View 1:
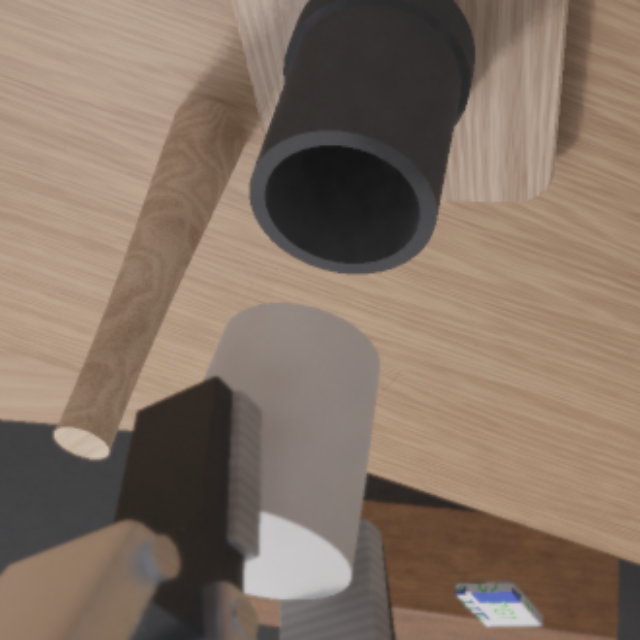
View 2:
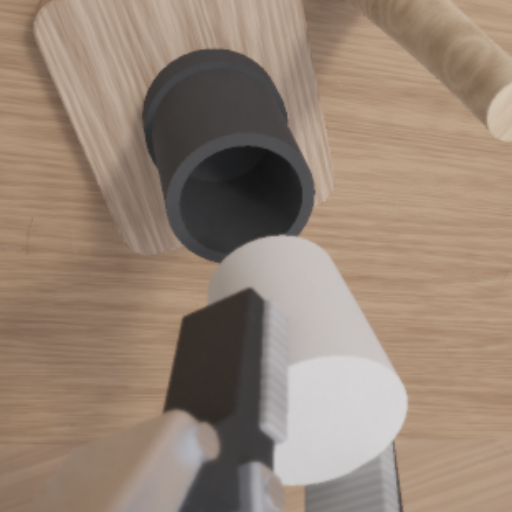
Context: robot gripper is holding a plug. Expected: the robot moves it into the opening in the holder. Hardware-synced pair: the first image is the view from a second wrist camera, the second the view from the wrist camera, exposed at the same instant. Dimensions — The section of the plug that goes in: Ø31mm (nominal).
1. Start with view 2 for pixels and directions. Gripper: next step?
It's lined up and straight, so slide it straight in.

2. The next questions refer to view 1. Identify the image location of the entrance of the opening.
[341, 208]

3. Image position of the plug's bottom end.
[300, 356]

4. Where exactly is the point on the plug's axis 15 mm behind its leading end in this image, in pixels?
[281, 426]

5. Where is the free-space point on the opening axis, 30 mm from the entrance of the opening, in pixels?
[310, 323]

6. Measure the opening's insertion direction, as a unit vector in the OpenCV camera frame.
[0.23, -0.82, 0.53]

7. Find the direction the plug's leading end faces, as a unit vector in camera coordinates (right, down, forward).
[0.23, -0.82, 0.53]

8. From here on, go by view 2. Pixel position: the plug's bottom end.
[273, 291]

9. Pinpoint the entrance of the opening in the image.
[242, 202]

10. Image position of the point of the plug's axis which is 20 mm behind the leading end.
[294, 353]

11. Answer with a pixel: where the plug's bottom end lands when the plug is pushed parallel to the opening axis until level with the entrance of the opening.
[242, 202]

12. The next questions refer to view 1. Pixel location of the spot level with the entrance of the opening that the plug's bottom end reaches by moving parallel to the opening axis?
[340, 208]

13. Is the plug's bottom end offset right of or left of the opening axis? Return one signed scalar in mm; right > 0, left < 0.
-0.1
